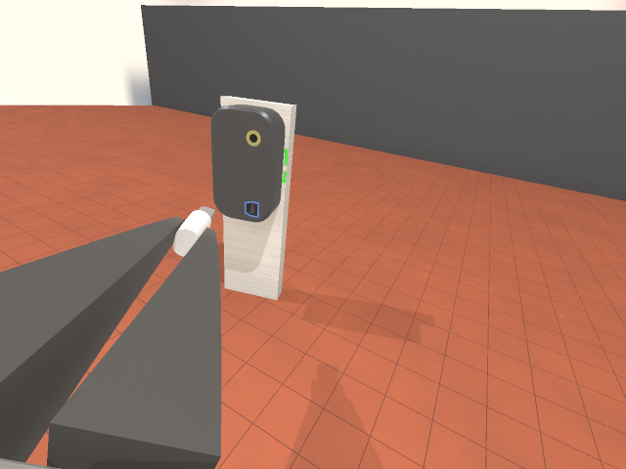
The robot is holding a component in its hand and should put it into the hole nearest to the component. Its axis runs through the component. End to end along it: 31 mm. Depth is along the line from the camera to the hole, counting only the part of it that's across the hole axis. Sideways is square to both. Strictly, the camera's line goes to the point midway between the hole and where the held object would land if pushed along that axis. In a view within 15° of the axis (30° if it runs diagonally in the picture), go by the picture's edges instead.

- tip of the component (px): x=206, y=213
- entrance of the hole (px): x=251, y=209
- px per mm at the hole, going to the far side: 1.4
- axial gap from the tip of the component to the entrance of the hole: 34 mm
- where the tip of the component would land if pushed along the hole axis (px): x=234, y=194
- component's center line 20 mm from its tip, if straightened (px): x=184, y=229

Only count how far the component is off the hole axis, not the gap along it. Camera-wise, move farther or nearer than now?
Nearer

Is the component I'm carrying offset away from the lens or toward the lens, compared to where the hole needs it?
It's offset away from the lens.

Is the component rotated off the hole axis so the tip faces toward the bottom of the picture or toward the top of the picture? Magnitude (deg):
10° up

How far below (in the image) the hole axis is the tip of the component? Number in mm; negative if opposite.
-13

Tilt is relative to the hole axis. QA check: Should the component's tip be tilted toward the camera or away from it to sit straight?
The tip should be tilted 9° toward the camera.

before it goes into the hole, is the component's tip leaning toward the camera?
no

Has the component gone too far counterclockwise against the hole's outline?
No

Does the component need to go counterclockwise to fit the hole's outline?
Yes
